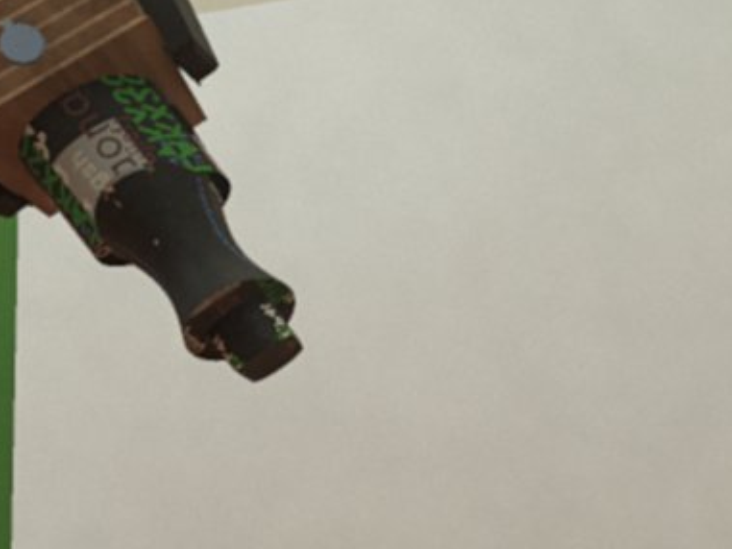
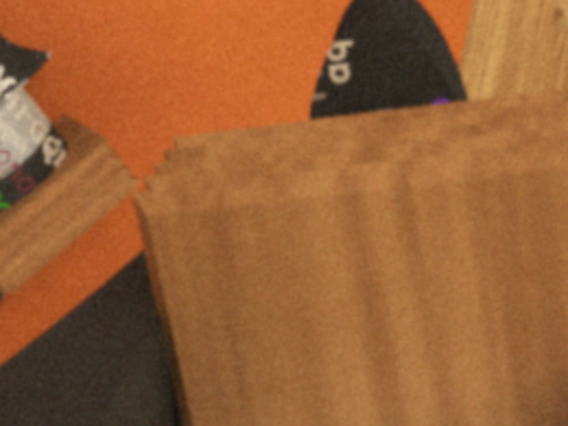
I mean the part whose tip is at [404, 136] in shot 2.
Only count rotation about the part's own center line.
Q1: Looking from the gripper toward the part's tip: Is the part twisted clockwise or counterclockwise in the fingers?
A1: Counterclockwise

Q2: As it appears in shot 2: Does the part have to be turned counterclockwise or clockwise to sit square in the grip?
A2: Clockwise
